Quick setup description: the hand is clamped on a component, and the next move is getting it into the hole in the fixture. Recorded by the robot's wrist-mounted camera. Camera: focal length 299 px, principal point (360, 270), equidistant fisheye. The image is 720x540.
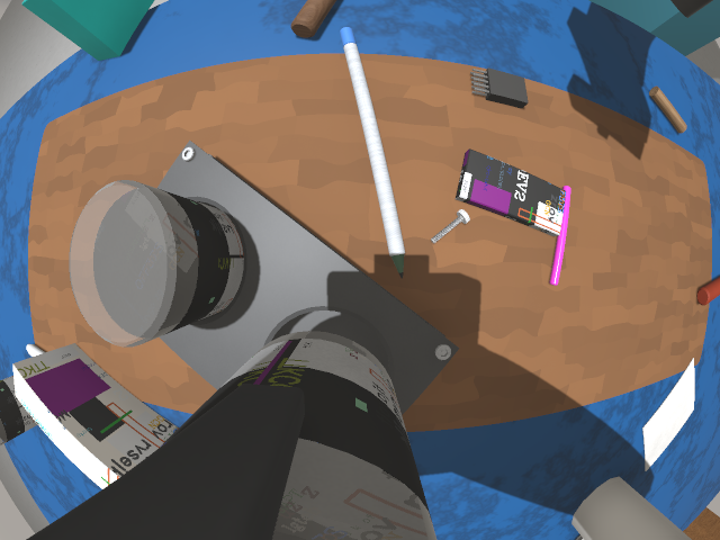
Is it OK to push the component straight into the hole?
Yes. It's lined up and straight, so slide it straight in.
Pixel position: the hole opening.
(326, 372)
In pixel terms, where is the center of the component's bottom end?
(316, 403)
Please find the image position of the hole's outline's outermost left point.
(265, 355)
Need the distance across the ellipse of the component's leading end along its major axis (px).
142 px
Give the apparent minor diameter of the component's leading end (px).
121 px
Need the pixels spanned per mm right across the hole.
2.3
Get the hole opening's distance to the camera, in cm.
13.0 cm
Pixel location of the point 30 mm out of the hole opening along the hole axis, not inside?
(317, 405)
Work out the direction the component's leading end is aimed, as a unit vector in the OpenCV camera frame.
[-0.01, -0.04, 1.00]
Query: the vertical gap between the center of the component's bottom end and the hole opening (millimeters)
29.4 mm
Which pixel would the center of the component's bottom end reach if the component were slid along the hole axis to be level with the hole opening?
(325, 371)
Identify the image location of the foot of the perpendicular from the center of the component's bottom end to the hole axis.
(317, 404)
